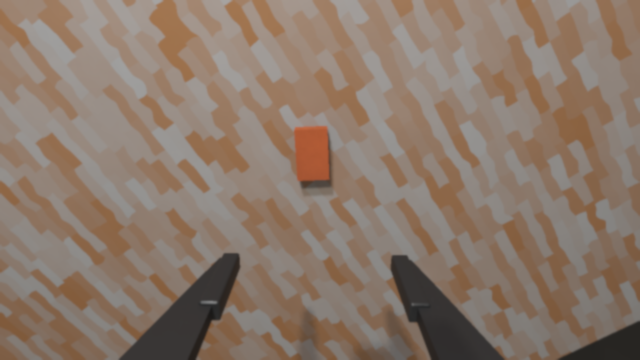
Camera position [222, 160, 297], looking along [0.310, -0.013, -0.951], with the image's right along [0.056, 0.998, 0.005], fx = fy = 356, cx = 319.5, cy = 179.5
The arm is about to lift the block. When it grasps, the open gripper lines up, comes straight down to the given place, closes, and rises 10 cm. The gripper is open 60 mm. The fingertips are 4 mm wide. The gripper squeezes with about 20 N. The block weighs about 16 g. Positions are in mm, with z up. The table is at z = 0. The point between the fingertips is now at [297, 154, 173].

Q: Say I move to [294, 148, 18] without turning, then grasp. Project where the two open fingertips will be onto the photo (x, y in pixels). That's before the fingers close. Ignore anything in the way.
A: [272, 158] and [345, 159]

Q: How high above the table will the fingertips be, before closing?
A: 18 mm

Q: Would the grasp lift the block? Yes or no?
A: No

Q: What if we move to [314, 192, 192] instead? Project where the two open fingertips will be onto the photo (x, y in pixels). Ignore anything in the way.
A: [337, 326] and [504, 327]

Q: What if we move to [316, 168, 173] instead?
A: [278, 299] and [422, 301]
